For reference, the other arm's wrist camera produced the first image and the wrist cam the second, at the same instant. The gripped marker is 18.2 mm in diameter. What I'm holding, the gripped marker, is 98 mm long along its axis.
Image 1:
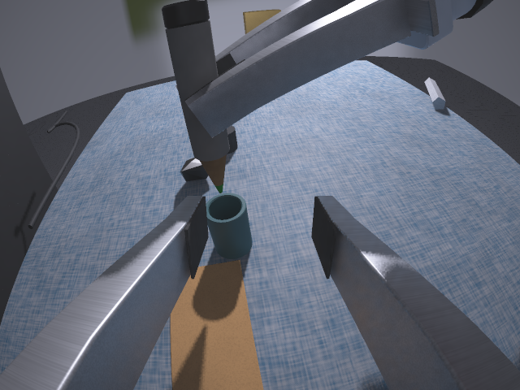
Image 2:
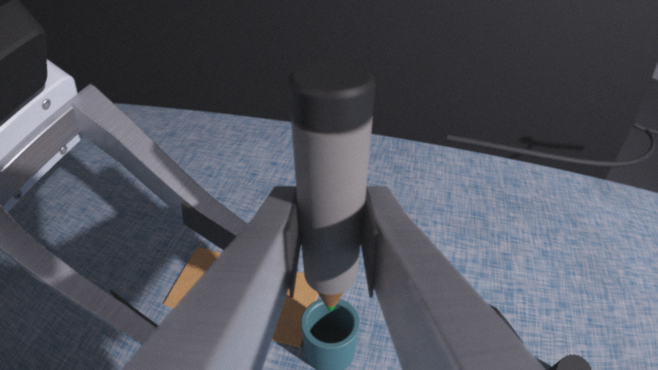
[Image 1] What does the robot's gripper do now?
It's lined up and straight, so push it straight in.
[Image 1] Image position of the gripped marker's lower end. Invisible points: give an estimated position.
(220, 192)
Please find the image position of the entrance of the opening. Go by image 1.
(224, 206)
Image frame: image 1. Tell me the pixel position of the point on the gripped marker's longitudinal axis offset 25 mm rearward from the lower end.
(212, 154)
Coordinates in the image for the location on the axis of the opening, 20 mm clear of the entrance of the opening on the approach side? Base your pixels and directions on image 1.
(218, 179)
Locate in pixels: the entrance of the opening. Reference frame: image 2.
(330, 321)
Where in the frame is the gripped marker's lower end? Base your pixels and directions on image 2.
(330, 309)
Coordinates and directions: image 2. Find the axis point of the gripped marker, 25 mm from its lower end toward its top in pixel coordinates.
(330, 275)
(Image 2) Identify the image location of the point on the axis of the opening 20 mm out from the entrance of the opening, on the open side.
(330, 298)
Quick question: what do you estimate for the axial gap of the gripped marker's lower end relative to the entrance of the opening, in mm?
11.2 mm
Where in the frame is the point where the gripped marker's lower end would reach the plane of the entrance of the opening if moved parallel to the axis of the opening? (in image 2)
(330, 321)
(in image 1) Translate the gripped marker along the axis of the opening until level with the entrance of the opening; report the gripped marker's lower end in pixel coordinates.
(224, 207)
